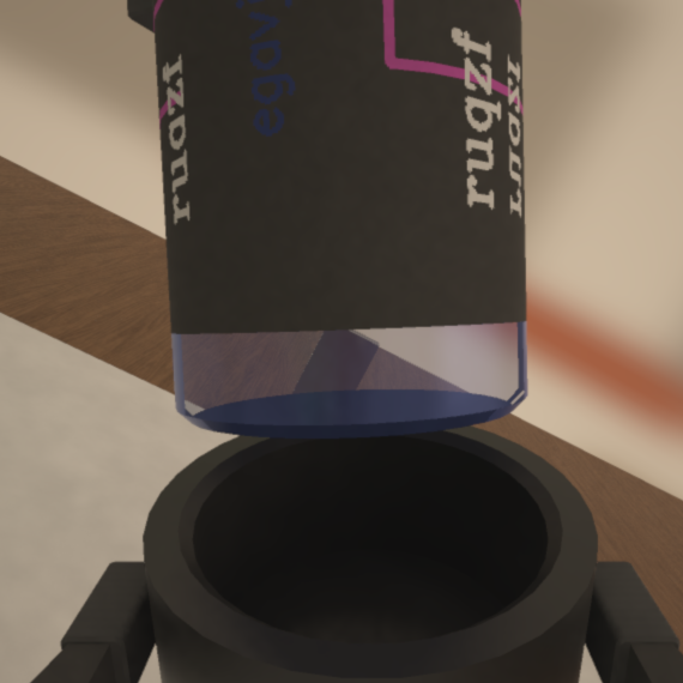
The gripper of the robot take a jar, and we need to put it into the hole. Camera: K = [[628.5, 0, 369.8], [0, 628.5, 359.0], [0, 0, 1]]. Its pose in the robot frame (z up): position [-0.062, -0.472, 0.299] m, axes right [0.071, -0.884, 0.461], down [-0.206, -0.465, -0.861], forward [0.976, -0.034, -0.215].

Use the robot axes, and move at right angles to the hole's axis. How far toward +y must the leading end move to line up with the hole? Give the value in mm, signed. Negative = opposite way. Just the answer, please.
-2.8

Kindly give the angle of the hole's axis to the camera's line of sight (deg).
57.2 degrees

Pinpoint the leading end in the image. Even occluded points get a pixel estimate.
(353, 407)

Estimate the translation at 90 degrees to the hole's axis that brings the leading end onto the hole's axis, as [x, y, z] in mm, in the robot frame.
[-2.2, -2.8, 1.1]

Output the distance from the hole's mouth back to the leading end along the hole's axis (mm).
16.3 mm

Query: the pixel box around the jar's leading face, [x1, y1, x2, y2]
[190, 389, 513, 438]

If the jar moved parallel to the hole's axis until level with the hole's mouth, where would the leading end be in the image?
(353, 494)

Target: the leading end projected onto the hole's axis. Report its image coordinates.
(370, 414)

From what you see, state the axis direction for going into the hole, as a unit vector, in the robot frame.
[0.14, -0.45, -0.88]

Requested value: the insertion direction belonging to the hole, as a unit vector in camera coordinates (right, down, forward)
[0.00, 0.94, 0.34]

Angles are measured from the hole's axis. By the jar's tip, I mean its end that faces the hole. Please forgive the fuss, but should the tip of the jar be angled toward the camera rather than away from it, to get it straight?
No

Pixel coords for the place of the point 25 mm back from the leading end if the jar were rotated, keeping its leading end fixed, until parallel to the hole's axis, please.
(352, 255)

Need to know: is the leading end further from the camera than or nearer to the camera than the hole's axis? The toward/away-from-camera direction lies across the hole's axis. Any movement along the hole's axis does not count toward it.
Further

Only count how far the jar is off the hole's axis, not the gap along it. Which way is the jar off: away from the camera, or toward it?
away

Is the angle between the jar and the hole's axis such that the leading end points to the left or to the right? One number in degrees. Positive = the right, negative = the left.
+1.9

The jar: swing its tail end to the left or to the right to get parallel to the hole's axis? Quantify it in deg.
Right, 1.9 degrees

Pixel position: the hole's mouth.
(370, 502)

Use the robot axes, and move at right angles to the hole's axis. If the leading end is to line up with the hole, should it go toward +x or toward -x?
-x

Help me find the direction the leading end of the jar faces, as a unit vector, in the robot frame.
[-0.14, -0.50, -0.86]

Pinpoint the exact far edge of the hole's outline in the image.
(368, 426)
